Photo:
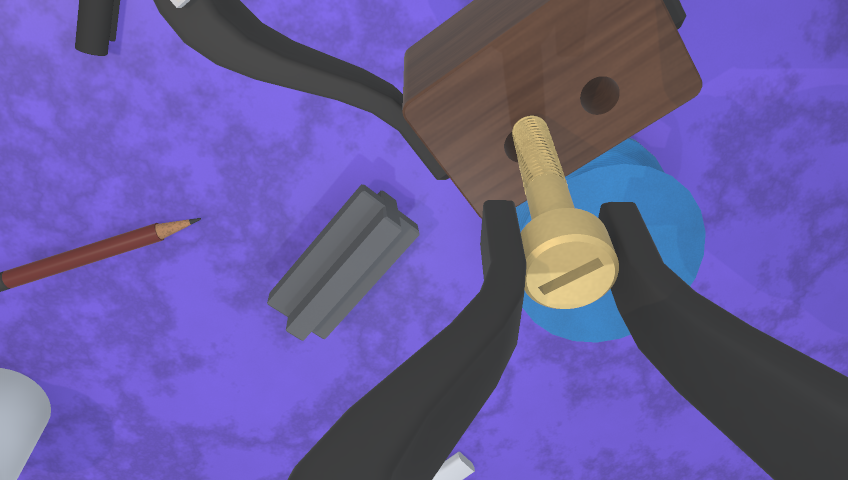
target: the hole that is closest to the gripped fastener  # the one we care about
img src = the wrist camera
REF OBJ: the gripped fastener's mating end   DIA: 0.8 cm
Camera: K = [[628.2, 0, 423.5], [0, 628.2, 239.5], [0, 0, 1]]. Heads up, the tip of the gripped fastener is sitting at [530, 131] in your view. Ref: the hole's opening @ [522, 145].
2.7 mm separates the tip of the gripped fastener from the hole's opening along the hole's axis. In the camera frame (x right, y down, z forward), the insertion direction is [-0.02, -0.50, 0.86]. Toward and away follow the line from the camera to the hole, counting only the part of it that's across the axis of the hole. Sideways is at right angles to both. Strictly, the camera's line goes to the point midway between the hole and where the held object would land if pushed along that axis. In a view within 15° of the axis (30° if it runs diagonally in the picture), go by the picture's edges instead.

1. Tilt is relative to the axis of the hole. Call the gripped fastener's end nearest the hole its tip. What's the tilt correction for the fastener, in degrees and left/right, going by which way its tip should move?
4° left

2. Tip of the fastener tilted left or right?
Right

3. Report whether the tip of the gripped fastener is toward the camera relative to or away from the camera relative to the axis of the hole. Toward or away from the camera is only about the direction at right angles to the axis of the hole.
toward

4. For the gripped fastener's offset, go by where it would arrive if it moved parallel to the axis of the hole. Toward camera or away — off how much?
3.5 mm toward the camera.

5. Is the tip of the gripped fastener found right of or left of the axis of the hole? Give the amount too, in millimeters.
right, 2.6 mm

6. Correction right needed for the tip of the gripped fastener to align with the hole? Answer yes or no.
no

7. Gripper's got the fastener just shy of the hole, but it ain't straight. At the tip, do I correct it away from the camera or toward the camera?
Away

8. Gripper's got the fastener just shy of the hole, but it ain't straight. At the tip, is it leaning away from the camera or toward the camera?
Toward
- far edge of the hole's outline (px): [529, 160]
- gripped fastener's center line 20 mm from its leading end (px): [543, 178]
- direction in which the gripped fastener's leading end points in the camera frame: [0.01, -0.59, 0.80]
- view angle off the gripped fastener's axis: 28°
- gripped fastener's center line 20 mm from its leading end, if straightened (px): [547, 168]
